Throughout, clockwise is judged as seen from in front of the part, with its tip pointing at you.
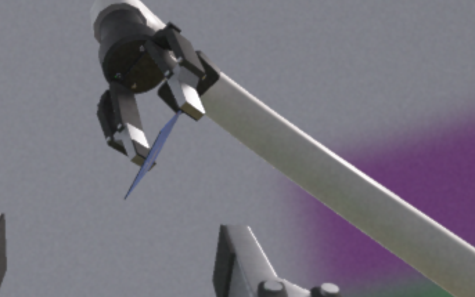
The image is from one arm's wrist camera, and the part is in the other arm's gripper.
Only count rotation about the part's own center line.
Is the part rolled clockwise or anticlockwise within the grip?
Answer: Anticlockwise

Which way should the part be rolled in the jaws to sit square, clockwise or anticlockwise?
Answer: Clockwise
